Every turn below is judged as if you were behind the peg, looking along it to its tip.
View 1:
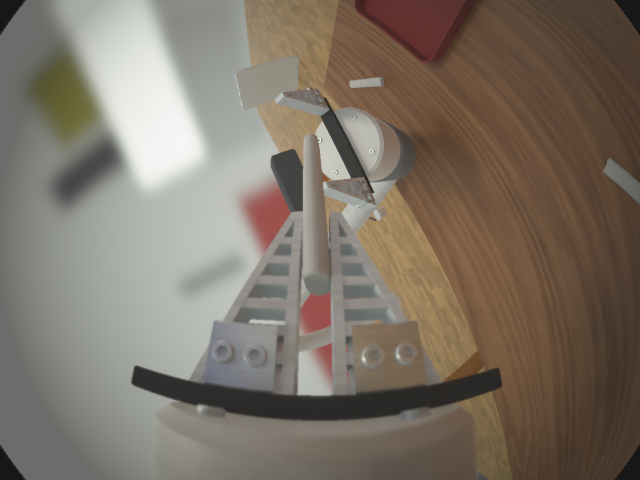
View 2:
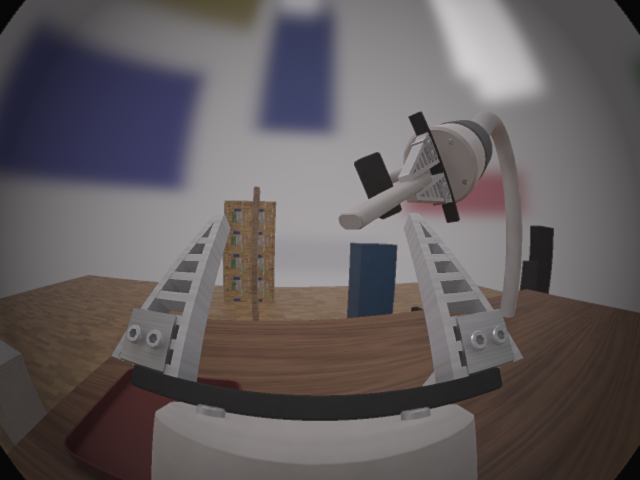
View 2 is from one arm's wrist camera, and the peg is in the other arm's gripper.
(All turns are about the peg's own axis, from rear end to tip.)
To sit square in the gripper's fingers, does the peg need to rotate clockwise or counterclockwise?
Clockwise

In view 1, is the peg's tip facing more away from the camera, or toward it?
Away

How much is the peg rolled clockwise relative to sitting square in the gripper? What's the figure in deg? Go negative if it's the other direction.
-8
